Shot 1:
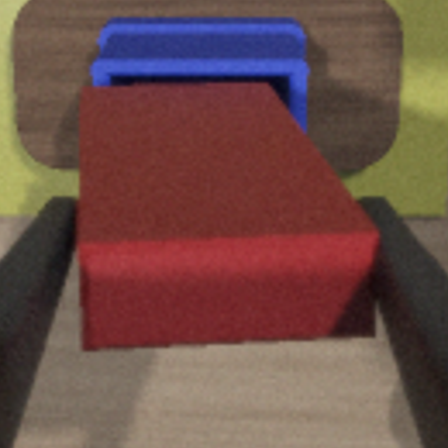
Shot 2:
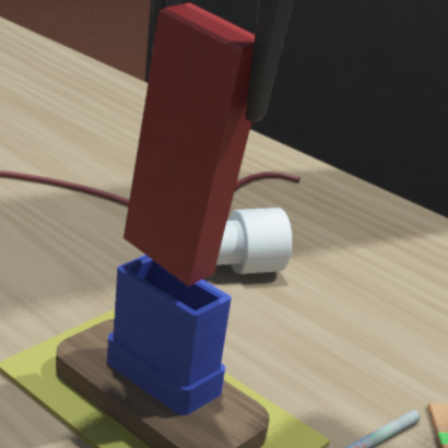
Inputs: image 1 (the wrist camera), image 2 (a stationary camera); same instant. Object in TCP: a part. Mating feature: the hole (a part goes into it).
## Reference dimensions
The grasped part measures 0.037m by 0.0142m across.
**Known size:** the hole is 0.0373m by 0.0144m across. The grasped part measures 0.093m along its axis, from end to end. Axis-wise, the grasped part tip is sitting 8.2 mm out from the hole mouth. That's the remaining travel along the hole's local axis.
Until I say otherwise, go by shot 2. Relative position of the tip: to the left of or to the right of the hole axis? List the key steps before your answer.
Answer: Tip at (167, 258), hole at (173, 282)
Gap along the axis ≈ 8.2 mm
Pushed straight in, it lands at (165, 276)
Its miss has a component of 8.4 px to the left
Scale that way ≈ 2.53 px/mm
Offset = 8.4 / 2.53 = 3.3 mm
=> left

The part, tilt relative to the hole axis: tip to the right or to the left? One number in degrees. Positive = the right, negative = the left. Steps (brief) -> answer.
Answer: Tip at (167, 258)
50 mm back along its center line: (190, 143)
If it were straight, that would be at (179, 137)
The difference has a component of 11.5 px to the right
At about 2.8 px/mm, that's 11.5 / 2.8 = 4.1 mm
Its rear end leans asin(4.1 / 50) = 5° that way, so its tip points to the left
=> -5

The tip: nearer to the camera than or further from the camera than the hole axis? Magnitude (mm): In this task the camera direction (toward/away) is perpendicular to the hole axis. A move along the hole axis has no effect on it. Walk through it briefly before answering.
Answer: Shot 2: tip at (167, 258), hole at (173, 282)
Shot 1: tip at (174, 117), hole at (200, 111)
Let g be the gap along the axis, d the offset away from shot 2's camera, and s the offset to the right in shot 2
s ≈ -3.3 mm
In shot 2 it looks 9.0 mm out along the axis: 0.85 g + 0.52 d = 9.0
In shot 1 it looks 1.6 mm out along the axis: 0.23 g - 0.68 d - 0.7 s = 1.6
Solving: g = 8.2 mm, d = 3.8 mm
=> further, 3.8 mm

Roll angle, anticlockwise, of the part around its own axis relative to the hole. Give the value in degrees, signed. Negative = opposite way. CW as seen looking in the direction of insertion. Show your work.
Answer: Across its tip, its midline runs from (137, 236) to (198, 280)
Matched to the hole, that would run from (137, 236) to (198, 280)
So it's rolled about 0°
=> 0

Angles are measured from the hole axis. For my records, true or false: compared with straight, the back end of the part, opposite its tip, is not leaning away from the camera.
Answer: True

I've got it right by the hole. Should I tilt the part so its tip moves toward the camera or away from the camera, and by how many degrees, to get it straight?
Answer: Tip toward the camera, 4°

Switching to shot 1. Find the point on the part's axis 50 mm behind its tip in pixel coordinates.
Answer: (198, 191)

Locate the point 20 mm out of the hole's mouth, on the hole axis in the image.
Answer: (198, 135)

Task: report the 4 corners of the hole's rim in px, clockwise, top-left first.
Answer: (109, 77), (290, 77), (289, 145), (111, 145)

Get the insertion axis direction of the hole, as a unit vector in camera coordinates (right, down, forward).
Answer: [0.00, -0.30, 0.95]

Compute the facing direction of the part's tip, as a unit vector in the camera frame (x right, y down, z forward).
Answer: [-0.11, -0.30, 0.95]

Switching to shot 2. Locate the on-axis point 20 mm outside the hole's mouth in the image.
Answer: (178, 237)

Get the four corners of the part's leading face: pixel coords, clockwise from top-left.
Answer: (126, 241), (148, 232), (209, 276), (188, 286)

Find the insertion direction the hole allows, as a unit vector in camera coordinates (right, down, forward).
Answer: [-0.06, 0.82, 0.57]

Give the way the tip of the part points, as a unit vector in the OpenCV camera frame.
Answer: [-0.14, 0.76, 0.63]

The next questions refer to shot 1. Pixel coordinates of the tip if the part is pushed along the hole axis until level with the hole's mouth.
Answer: (176, 108)

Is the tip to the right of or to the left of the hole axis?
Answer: left

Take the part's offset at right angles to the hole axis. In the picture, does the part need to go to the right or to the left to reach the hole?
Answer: It needs to go to the right.

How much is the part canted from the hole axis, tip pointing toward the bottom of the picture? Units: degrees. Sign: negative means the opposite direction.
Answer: 0
